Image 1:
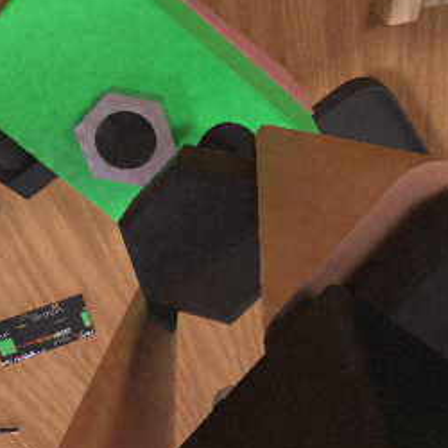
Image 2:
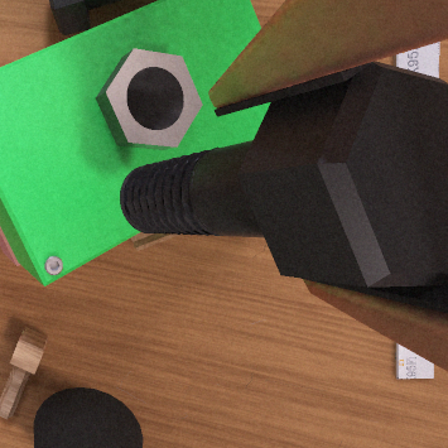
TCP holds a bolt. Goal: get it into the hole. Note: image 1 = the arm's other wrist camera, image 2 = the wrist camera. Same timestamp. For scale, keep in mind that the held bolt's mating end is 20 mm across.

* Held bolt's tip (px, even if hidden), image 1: [229, 152]
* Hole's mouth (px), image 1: [125, 140]
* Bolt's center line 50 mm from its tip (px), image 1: [210, 219]
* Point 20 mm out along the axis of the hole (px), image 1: [115, 164]
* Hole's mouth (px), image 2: [155, 98]
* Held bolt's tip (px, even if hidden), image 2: [147, 199]
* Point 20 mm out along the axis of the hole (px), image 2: [191, 82]
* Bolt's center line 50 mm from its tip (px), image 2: [319, 182]
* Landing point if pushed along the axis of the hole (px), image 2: [125, 198]
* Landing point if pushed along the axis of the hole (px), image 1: [228, 135]
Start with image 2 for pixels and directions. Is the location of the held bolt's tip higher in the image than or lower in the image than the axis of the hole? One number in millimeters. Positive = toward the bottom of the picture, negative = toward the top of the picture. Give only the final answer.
29.3
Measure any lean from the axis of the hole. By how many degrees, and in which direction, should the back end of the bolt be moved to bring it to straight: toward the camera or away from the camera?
7.2°, toward the camera
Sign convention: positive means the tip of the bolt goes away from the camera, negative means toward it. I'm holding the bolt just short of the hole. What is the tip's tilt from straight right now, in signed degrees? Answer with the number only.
-7.2
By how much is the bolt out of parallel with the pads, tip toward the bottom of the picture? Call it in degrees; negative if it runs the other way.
-0.1
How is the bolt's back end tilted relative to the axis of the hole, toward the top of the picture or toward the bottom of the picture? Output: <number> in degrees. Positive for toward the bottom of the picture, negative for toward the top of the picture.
-2.2
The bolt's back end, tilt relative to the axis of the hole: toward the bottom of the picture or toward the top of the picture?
Up
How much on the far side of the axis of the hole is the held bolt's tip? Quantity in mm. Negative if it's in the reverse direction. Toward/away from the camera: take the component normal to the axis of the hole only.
-18.2
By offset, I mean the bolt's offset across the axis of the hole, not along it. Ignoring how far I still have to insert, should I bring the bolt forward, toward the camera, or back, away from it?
I should bring it back.
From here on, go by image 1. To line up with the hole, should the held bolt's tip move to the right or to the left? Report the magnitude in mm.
Left, 33.3 mm
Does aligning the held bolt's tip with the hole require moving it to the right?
No
